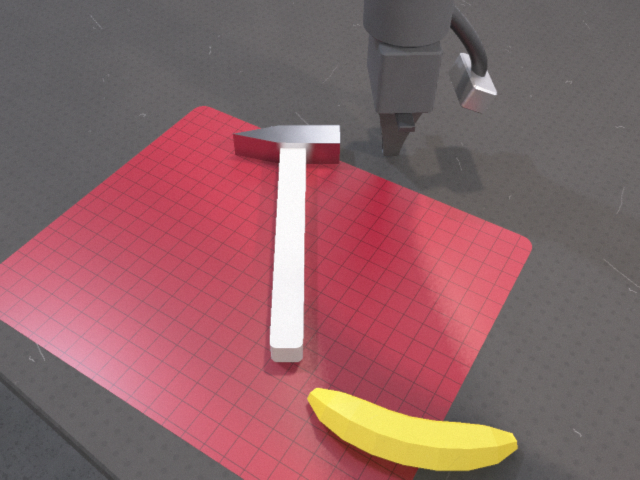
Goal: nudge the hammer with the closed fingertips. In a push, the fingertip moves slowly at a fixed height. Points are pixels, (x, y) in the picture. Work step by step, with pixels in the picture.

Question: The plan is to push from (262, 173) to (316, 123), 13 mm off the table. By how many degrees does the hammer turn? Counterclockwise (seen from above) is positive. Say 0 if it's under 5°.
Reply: Center of mass: (296, 155)
Looking along the push, its line passes 11 mm left of the center of mass.
Pushing on the left turns it clockwise.
Answer: -27
